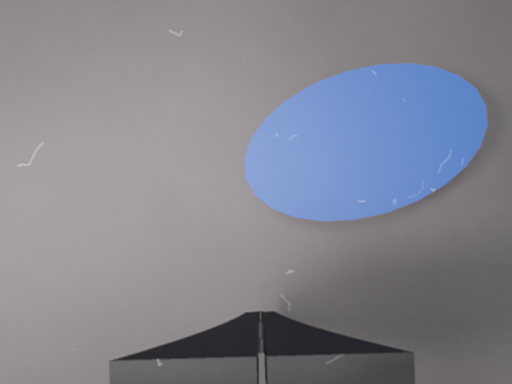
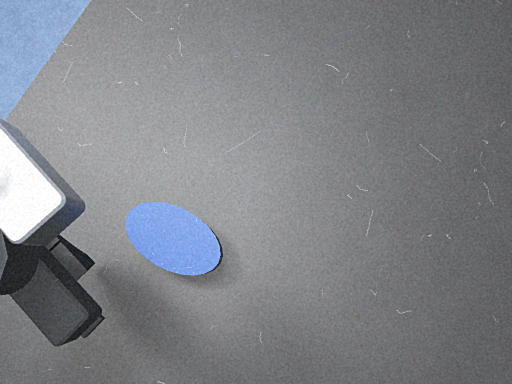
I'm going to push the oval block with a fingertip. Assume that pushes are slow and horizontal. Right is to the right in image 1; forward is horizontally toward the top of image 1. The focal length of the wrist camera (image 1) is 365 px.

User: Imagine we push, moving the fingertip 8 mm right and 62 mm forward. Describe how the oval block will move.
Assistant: It slides, and turns clockwise by about 15° (seen from above).

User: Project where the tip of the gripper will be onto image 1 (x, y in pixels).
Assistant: (278, 179)
